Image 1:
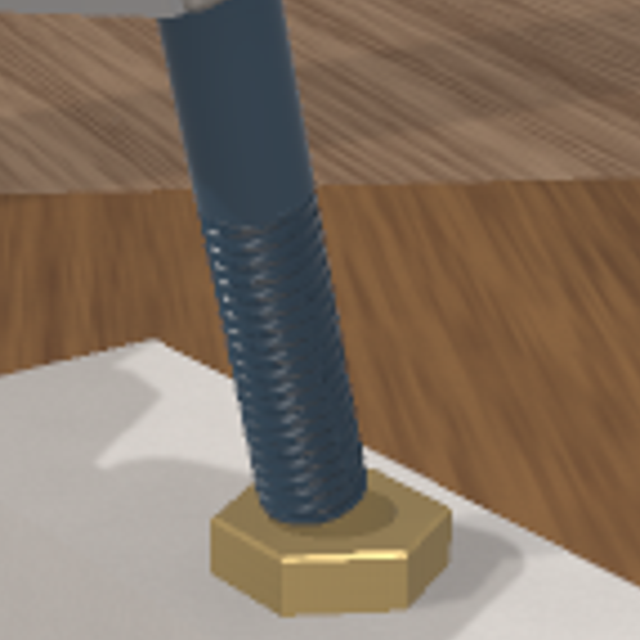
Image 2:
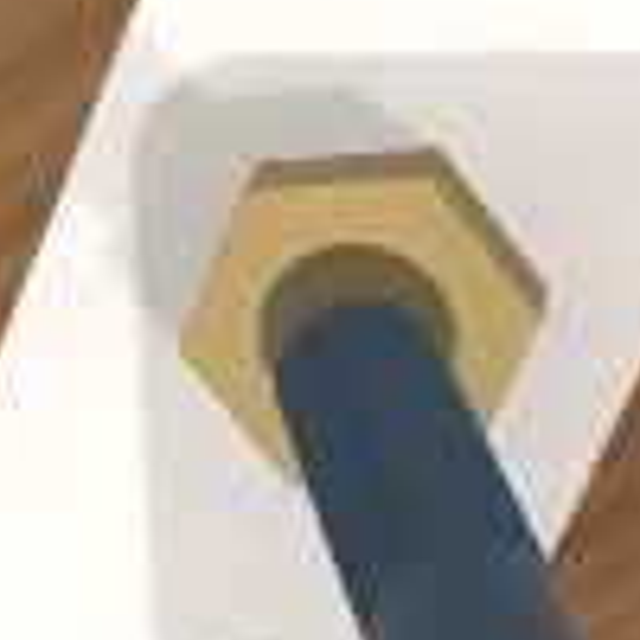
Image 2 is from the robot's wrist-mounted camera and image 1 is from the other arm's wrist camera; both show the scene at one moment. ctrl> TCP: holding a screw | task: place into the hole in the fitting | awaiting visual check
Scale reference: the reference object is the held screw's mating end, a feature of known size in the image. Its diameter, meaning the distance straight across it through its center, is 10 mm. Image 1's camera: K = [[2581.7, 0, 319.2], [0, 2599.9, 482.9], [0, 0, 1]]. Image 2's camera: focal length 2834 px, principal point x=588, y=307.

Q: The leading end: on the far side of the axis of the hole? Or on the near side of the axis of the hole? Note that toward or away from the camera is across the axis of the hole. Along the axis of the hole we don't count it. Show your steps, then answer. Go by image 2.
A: Image 2: leading end at x=358, y=374, hole at x=357, y=337
Image 1: leading end at x=313, y=492, hole at x=331, y=510
Let g be the gap along the axis, d the offset away from image 2's camera, and s the offset to the right in image 2
s ≈ 0.8 mm
In image 2 it looks 2.0 mm out along the axis: 0.41 g + 0.91 d - 0.01 s = 2.0
In image 1 it looks 1.6 mm out along the axis: 0.91 g + 0.3 d - 0.27 s = 1.6
Solving: g = 1.5 mm, d = 1.5 mm
Answer: far side

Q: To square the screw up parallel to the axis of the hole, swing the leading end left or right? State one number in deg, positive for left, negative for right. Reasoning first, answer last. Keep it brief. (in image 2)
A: Leading end at x=358, y=374
30 mm back along its center line: x=464, y=621
If it were straight, that would be at x=271, y=623
The difference has a component of 180.8 px right
At about 21.03 px/mm, that's 180.8 / 21.03 = 8.6 mm
Its back end leans asin(8.6 / 30) = 17° that way, so its leading end points left
Answer: -17
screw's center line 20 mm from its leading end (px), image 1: x=276, y=303
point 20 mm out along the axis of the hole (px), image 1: x=333, y=292
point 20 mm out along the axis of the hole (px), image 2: x=303, y=487
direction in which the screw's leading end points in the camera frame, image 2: [-0.24, -0.37, 0.90]
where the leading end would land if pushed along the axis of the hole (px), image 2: x=362, y=364
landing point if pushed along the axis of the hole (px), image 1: x=313, y=508

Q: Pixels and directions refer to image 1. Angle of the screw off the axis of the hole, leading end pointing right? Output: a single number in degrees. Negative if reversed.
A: 9

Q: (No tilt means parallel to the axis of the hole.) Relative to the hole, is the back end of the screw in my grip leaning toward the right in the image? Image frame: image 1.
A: No
